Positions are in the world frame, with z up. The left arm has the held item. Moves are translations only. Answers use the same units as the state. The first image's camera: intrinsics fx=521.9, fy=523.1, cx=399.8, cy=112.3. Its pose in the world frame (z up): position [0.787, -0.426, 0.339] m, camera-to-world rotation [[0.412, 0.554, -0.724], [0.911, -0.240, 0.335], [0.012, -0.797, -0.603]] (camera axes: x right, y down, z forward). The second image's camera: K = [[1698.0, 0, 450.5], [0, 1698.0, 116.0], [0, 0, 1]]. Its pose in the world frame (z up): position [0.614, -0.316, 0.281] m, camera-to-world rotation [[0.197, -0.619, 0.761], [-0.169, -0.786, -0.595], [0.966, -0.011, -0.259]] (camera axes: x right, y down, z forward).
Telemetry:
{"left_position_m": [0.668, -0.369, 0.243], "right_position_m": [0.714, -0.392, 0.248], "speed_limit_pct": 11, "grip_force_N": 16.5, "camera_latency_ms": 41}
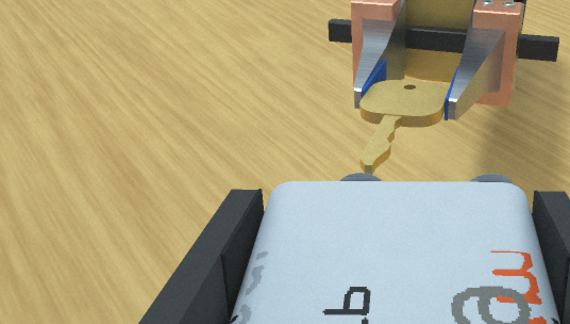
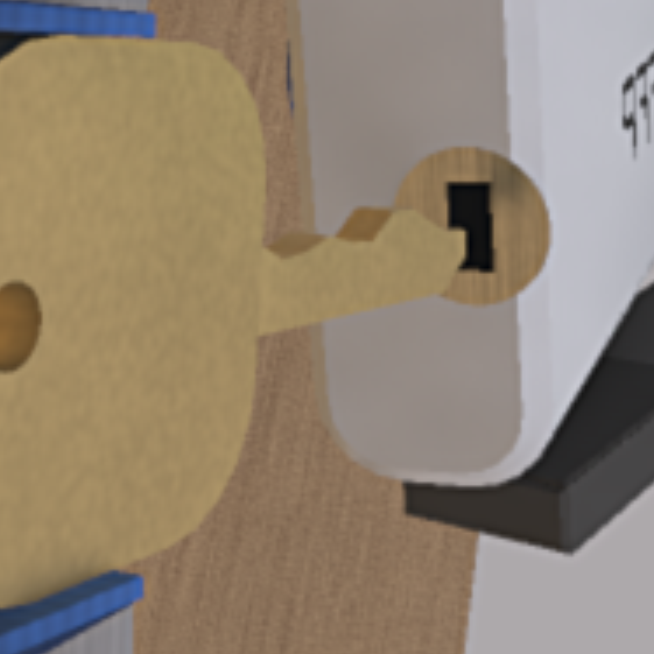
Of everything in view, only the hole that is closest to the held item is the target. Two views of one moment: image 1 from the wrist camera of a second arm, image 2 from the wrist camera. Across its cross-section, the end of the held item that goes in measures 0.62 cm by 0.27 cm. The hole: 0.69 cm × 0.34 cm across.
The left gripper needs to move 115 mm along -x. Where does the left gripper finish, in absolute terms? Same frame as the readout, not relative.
[0.553, -0.369, 0.243]
